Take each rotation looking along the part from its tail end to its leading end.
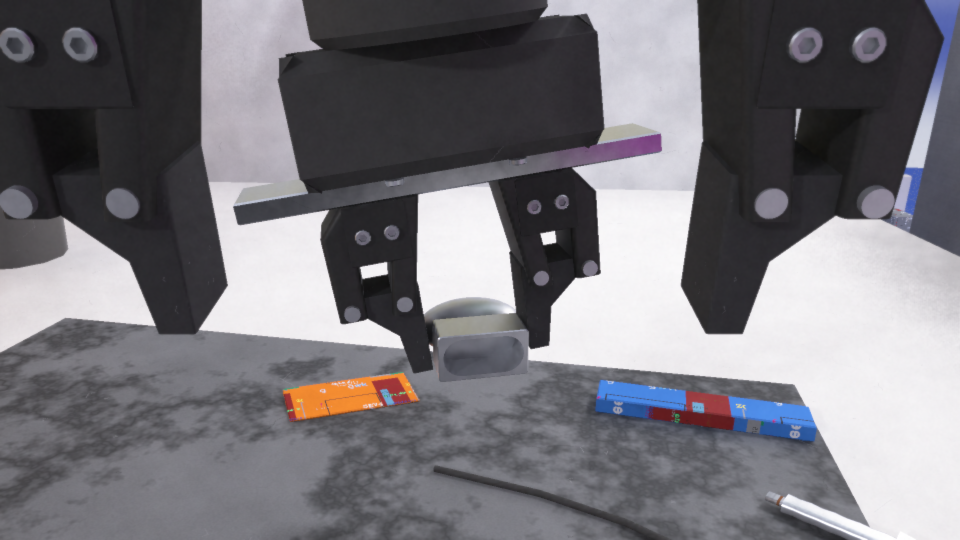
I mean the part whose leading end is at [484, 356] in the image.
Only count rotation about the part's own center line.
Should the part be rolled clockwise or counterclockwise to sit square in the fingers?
clockwise
